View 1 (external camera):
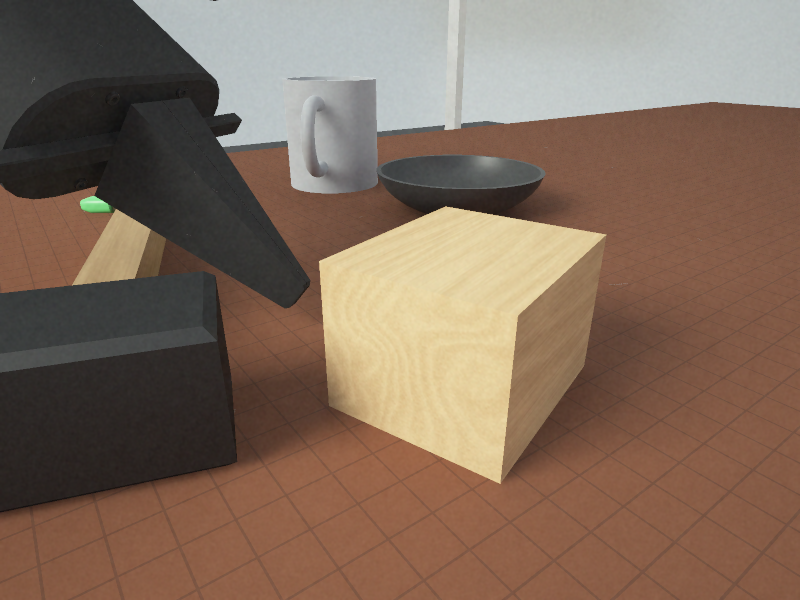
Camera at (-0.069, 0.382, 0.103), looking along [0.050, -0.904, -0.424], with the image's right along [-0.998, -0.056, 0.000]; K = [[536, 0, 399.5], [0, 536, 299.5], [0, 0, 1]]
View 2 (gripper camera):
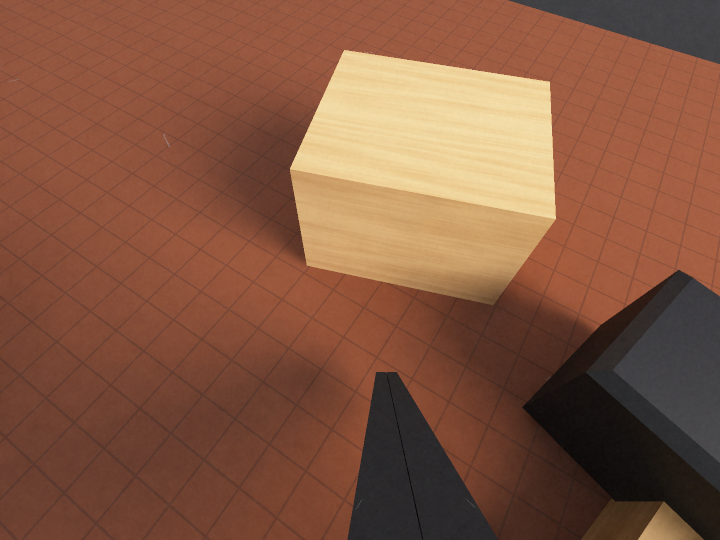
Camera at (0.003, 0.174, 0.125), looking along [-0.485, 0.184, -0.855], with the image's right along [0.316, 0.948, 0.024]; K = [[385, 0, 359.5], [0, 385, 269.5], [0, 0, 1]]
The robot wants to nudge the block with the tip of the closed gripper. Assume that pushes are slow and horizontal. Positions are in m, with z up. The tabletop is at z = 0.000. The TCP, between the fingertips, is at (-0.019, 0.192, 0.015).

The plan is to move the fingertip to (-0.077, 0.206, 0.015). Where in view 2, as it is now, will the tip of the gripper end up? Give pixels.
(365, 223)

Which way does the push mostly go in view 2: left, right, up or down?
up

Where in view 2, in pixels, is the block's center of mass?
(420, 179)

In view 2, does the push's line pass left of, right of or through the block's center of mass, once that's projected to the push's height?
Left of it

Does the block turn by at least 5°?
Yes

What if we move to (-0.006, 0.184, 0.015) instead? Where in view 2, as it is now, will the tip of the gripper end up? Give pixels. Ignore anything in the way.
(372, 448)
